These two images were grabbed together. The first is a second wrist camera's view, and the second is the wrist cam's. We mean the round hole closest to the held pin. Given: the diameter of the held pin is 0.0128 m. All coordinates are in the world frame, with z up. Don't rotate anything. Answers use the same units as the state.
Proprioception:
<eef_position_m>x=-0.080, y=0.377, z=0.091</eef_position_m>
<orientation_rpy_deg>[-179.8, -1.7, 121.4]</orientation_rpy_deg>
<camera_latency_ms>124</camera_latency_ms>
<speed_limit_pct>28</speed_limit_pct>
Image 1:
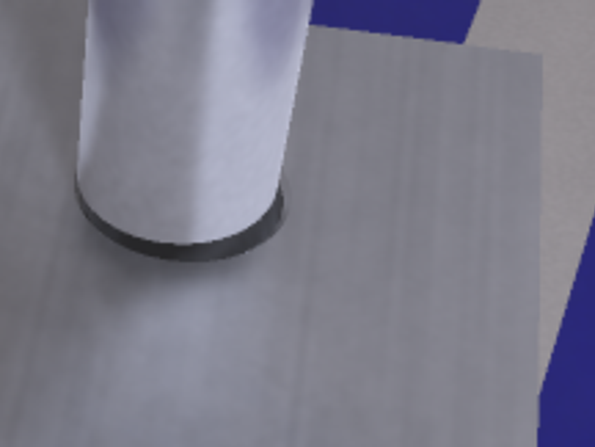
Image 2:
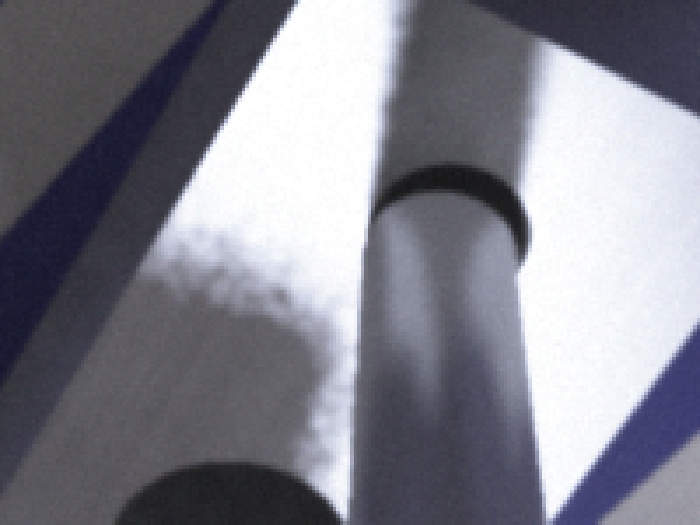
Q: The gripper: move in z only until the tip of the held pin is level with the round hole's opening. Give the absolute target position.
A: x=-0.080, y=0.377, z=0.089
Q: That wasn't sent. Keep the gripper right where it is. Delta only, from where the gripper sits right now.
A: x=0.000, y=0.000, z=0.000
